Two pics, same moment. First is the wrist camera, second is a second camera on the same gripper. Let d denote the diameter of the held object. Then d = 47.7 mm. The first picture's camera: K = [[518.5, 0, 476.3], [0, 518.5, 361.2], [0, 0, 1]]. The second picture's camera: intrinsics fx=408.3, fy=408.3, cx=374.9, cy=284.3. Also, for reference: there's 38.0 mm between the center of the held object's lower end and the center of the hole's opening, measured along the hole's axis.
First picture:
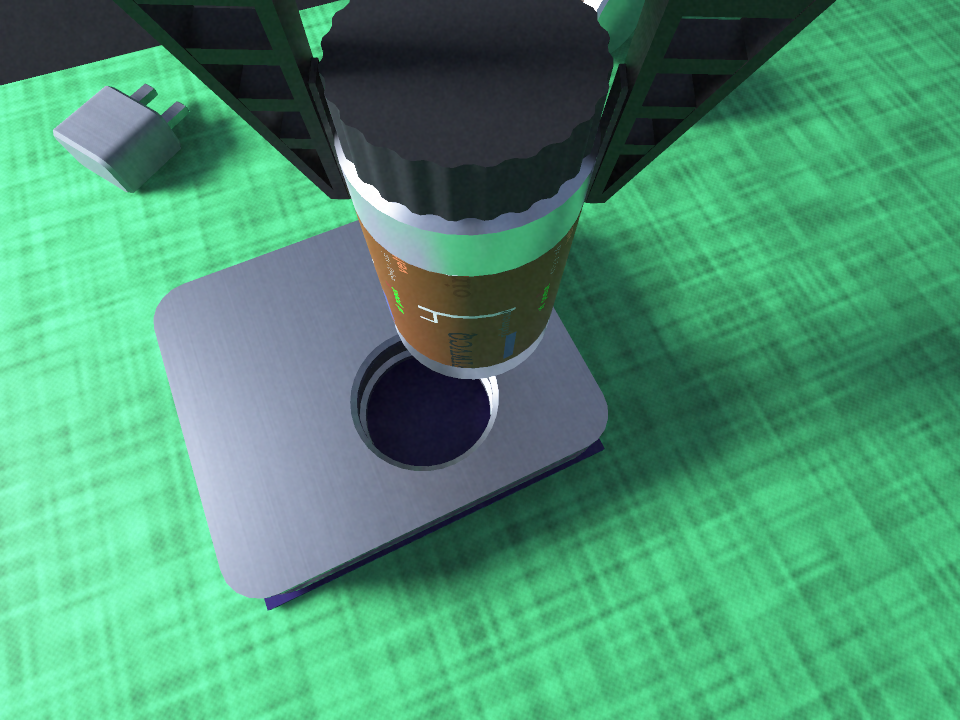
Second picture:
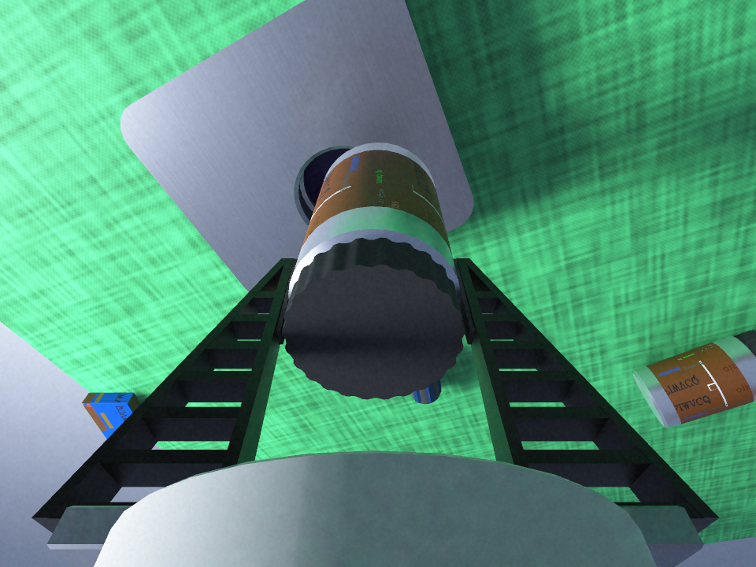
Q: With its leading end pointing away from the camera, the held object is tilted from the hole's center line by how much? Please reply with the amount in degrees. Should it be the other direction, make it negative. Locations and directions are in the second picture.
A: 1

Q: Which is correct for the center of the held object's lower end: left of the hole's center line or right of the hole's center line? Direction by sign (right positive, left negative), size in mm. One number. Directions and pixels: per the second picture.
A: 15.0

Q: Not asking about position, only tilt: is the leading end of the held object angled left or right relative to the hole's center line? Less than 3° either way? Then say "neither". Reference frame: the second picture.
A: neither

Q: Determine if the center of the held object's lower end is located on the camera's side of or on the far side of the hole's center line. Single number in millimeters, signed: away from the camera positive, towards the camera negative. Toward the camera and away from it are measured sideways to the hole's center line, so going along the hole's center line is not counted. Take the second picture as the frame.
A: -18.5

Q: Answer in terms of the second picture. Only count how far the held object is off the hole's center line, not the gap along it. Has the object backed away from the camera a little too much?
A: No
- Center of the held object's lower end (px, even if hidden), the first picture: (471, 308)
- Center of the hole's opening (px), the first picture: (424, 396)
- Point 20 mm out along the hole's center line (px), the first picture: (420, 379)
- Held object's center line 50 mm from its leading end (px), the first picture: (469, 204)
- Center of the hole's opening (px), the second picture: (346, 198)
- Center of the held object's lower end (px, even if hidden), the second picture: (378, 198)
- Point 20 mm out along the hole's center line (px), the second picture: (343, 215)
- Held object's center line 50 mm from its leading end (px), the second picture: (376, 262)
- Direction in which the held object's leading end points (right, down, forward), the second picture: [0.02, -0.58, 0.81]
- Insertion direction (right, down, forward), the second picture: [0.00, -0.59, 0.80]
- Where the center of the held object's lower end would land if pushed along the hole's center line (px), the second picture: (378, 166)
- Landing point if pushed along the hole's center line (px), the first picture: (470, 353)

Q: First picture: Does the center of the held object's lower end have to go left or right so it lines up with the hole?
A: Left

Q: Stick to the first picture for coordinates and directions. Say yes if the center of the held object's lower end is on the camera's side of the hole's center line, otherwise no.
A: No

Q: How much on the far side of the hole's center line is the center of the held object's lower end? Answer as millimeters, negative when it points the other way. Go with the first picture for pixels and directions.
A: 14.9
